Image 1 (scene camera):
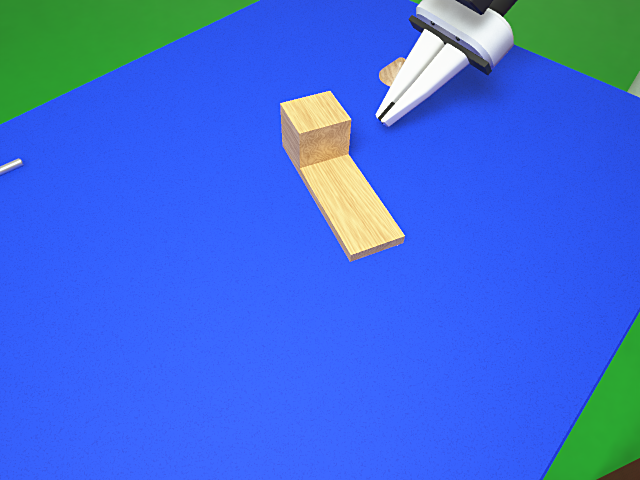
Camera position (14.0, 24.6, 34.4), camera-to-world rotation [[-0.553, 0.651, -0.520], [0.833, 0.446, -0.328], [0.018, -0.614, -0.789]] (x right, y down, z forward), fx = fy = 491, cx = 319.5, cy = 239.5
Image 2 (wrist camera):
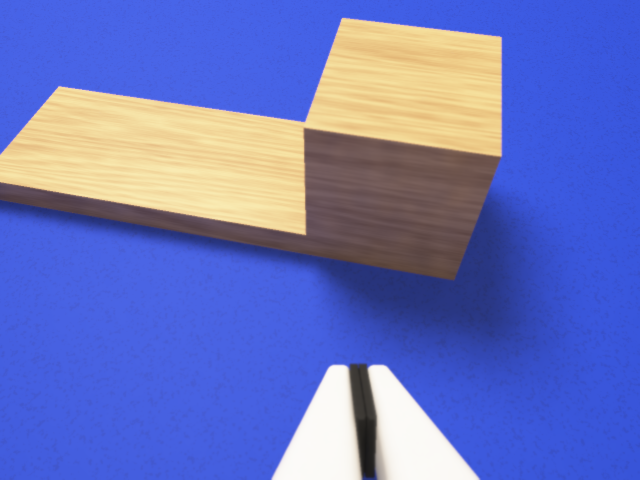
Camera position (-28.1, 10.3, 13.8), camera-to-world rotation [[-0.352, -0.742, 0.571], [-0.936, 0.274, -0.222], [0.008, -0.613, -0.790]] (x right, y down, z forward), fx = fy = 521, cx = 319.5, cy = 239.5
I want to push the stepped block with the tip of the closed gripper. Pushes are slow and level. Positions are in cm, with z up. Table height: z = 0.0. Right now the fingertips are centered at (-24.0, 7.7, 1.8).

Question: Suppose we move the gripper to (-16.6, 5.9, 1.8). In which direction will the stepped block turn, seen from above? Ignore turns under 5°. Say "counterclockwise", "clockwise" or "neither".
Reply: neither

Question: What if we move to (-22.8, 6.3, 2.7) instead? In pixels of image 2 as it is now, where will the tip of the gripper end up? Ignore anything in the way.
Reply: (393, 310)

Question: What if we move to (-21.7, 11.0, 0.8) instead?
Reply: (205, 368)

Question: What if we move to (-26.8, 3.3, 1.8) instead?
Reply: (583, 439)
